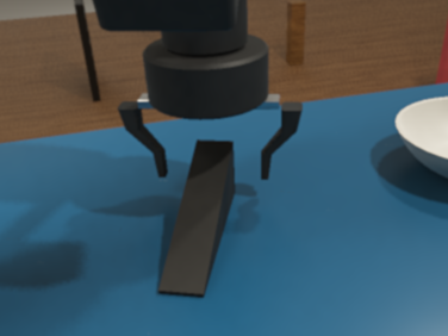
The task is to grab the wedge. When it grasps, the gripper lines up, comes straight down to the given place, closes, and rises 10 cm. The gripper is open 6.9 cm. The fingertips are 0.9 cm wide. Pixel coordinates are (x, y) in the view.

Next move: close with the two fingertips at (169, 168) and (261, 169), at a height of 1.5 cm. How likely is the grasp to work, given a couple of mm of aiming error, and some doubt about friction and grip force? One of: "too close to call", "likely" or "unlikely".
unlikely
